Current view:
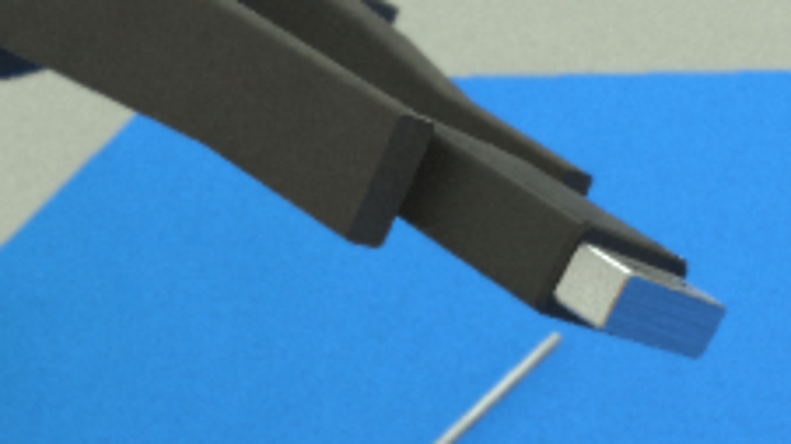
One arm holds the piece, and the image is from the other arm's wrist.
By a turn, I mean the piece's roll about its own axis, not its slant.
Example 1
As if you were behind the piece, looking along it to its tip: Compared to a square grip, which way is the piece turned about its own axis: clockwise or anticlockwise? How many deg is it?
Anticlockwise, 4.1°
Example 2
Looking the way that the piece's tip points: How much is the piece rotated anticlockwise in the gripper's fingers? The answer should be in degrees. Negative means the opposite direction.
4.1
